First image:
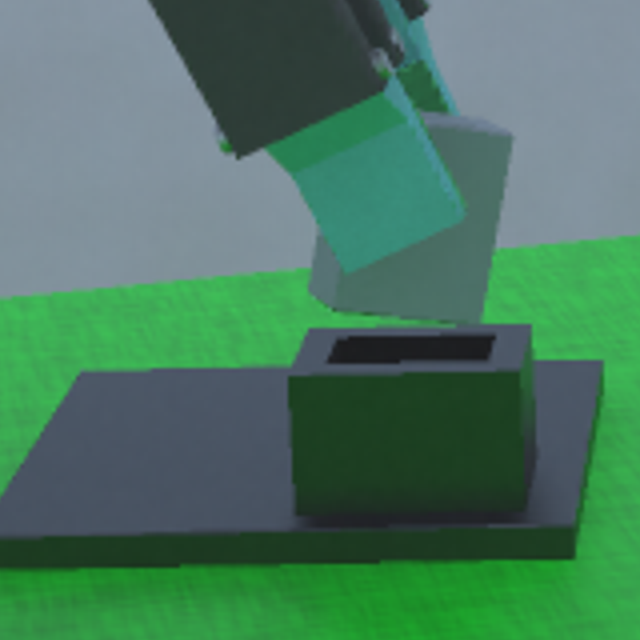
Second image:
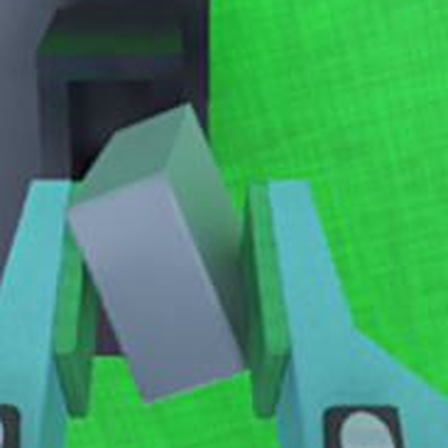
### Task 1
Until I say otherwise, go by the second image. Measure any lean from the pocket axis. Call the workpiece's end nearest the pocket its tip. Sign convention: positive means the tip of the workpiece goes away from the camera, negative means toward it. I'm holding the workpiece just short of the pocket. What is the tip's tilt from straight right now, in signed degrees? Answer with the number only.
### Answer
11

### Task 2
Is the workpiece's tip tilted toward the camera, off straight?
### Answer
No.

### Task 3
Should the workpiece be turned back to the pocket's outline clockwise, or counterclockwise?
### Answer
clockwise

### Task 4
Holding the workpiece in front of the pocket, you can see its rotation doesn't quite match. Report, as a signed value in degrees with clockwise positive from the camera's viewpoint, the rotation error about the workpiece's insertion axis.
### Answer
-24 degrees

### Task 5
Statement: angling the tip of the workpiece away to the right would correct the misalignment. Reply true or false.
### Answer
false

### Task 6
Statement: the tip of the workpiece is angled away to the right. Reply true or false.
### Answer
true

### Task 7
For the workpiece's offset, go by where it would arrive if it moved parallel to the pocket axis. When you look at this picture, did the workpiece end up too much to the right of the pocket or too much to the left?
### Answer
right

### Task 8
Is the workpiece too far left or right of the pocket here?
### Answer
right

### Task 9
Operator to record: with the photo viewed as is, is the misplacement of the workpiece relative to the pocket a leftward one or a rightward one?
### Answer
Rightward

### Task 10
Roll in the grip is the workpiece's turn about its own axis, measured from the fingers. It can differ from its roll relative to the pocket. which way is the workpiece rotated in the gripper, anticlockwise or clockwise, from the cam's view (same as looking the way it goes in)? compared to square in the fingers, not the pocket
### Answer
anticlockwise

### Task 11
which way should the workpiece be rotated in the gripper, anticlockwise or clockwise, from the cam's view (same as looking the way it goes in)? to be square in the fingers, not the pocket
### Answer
clockwise

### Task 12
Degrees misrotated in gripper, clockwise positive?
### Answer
-23°
